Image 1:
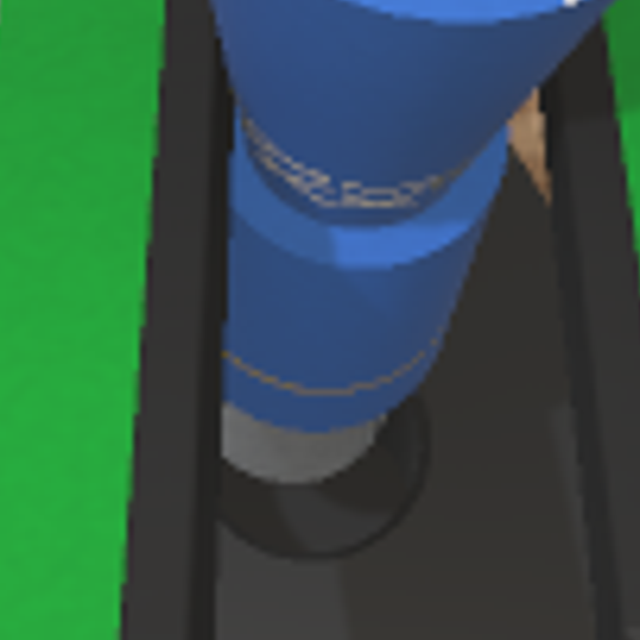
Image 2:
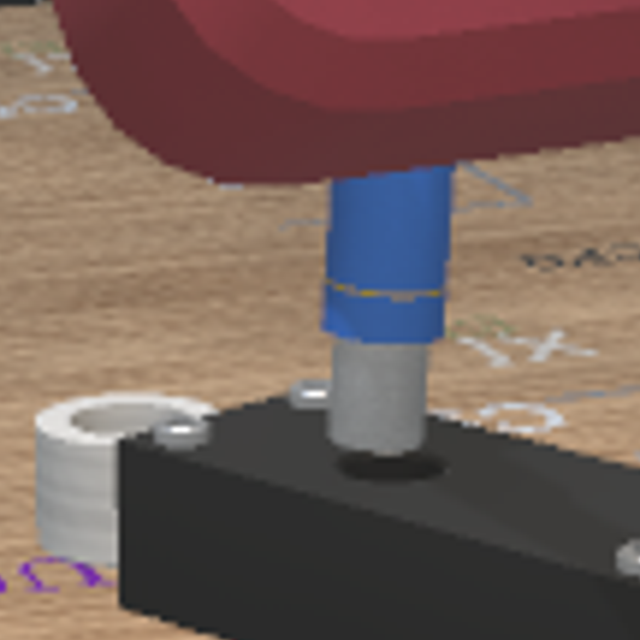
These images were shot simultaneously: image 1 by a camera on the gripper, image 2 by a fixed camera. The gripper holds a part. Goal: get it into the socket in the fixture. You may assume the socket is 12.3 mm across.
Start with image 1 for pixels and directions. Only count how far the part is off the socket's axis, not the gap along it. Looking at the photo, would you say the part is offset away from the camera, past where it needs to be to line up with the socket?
Yes
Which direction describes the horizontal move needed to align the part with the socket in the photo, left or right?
Right
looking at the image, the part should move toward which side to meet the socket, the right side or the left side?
the right side
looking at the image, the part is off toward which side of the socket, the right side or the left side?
the left side
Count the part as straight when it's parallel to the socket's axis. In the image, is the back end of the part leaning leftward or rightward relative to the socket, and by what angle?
Rightward, 5°
